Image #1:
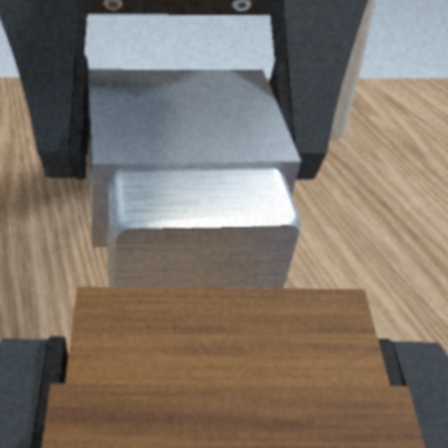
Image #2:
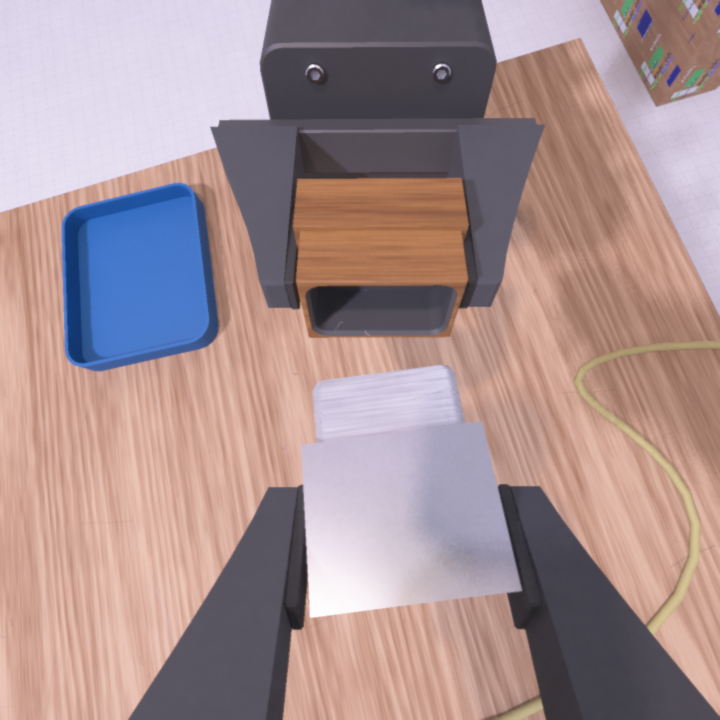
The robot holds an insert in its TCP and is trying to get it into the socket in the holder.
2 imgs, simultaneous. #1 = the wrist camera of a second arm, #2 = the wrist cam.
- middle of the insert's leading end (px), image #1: (204, 263)
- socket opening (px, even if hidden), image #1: (215, 338)
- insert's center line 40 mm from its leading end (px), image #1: (175, 122)
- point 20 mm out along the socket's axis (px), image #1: (208, 233)
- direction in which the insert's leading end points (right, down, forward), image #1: [0.10, 0.63, -0.77]
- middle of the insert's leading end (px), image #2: (383, 386)
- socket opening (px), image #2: (380, 312)
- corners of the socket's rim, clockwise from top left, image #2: (307, 288), (455, 287), (442, 333), (316, 334)
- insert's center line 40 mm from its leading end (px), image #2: (410, 572)
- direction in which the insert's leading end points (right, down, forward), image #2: [-0.11, -0.90, 0.42]
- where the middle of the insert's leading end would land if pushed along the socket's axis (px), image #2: (381, 323)
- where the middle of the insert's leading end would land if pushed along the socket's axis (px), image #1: (209, 356)
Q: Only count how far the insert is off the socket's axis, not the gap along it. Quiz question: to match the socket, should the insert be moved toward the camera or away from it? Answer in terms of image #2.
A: Toward it
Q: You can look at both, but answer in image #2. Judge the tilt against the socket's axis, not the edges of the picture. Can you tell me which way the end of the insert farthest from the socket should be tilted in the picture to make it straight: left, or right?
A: Left
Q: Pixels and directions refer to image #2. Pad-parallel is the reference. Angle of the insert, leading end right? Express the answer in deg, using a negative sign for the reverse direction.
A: -6
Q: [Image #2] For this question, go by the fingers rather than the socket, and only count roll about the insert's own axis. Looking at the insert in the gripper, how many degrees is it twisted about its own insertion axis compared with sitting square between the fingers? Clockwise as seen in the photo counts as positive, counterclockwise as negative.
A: -4°
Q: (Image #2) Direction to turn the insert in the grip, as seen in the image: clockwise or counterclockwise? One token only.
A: clockwise
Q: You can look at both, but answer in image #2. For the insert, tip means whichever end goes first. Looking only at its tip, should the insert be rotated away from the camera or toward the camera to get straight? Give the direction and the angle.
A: Away from the camera, 3°
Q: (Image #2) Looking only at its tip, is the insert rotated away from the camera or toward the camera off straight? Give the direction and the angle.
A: Toward the camera, 3°
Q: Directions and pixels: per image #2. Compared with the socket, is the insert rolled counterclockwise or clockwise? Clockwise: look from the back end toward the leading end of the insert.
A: counterclockwise
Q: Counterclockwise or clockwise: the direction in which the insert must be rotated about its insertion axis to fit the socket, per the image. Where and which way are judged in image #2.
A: clockwise
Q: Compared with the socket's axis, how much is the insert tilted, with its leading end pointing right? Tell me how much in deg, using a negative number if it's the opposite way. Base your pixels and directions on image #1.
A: 7
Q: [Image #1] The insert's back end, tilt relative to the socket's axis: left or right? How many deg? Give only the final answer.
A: left, 7 deg
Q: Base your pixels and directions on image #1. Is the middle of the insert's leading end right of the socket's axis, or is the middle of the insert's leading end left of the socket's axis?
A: left
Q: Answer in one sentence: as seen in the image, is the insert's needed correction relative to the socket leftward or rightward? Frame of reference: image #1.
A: Its needed correction is rightward.
